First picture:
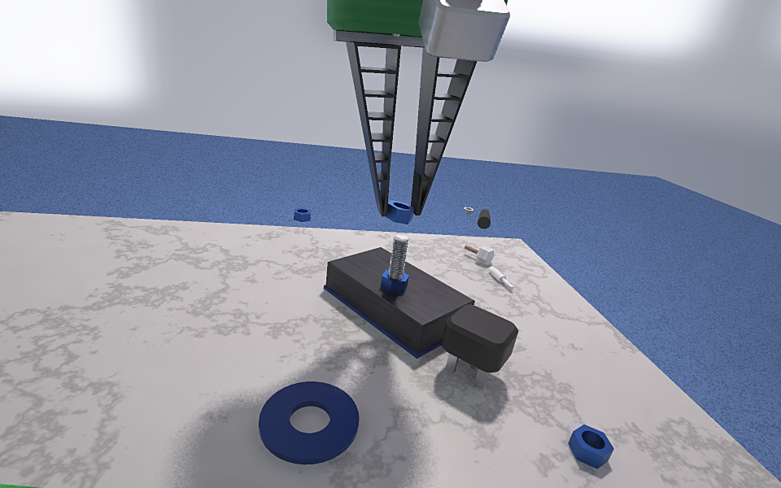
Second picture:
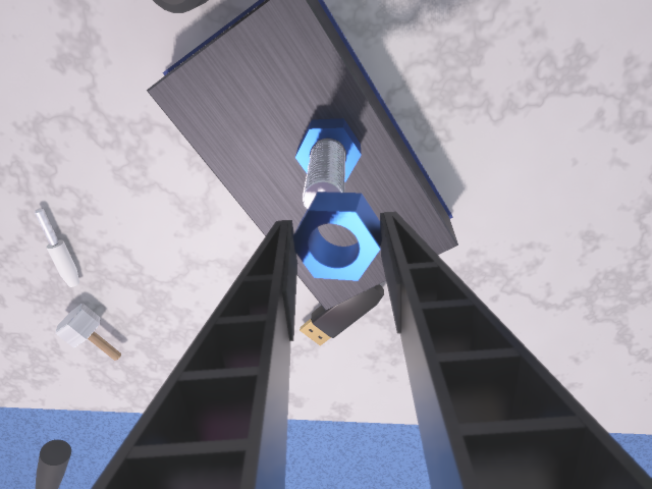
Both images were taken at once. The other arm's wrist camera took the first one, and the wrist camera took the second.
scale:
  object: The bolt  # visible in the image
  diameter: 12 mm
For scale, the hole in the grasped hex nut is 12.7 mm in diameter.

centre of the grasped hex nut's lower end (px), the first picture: (397, 218)
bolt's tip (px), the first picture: (401, 237)
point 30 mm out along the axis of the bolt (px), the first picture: (407, 200)
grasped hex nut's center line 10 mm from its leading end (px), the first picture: (401, 206)
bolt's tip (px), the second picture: (323, 199)
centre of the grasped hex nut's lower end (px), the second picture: (341, 225)
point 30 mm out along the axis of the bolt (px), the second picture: (317, 257)
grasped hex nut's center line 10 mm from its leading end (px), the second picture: (333, 246)
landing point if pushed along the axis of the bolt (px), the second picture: (342, 198)
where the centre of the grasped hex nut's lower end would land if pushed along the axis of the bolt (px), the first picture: (394, 237)
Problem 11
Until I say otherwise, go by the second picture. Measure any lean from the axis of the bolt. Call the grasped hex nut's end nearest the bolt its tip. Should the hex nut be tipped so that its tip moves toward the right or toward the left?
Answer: Its tip should move toward the left.
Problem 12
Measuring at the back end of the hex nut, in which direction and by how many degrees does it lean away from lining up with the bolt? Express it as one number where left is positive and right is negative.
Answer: +8.8°
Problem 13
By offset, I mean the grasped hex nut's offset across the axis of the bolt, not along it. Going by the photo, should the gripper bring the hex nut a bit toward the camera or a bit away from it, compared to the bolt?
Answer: A bit away from the camera, 0.7 mm.
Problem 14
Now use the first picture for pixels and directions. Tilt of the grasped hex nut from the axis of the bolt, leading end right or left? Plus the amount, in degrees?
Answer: 8.3° left
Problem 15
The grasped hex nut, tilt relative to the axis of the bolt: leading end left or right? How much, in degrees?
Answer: 8.3° left
